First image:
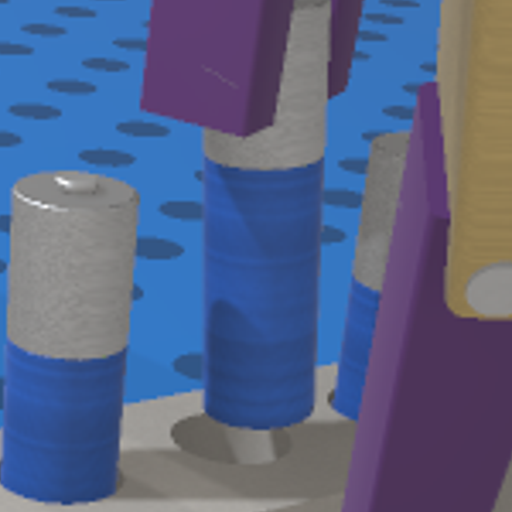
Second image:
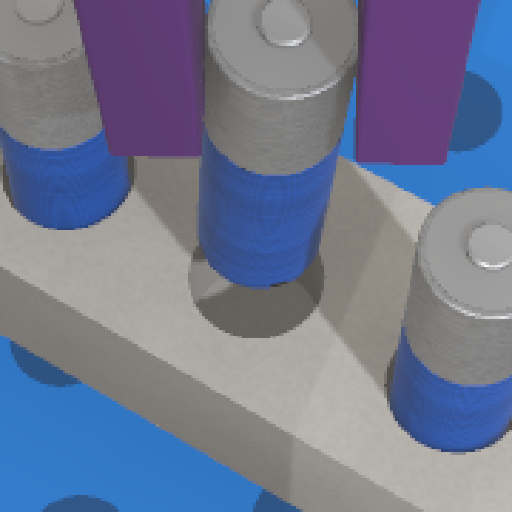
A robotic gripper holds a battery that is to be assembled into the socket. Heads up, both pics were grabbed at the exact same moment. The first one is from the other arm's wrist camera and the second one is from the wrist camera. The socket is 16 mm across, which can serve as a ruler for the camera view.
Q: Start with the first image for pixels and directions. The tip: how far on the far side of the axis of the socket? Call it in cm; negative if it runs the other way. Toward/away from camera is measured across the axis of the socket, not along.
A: -0.13

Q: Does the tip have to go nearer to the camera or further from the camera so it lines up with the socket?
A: further

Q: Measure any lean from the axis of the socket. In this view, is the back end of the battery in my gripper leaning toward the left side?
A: Yes

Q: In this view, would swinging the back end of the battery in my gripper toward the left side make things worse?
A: Yes

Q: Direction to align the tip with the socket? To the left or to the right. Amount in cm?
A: 0.30 cm left

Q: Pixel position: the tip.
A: (258, 408)

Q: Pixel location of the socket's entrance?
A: (231, 437)

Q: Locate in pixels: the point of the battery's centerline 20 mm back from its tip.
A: (261, 256)

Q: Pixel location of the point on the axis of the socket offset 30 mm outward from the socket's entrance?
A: (257, 210)

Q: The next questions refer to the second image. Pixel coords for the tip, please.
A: (259, 231)

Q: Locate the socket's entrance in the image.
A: (256, 275)

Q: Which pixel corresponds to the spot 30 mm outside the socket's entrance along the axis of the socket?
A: (257, 150)

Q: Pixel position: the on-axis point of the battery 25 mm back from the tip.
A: (270, 141)

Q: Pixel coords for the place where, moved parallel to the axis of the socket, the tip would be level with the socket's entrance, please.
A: (259, 250)

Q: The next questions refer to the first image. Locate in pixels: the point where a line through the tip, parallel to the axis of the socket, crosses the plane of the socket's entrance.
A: (254, 444)

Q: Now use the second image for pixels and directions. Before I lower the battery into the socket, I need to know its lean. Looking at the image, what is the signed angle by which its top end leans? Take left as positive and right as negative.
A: -2°
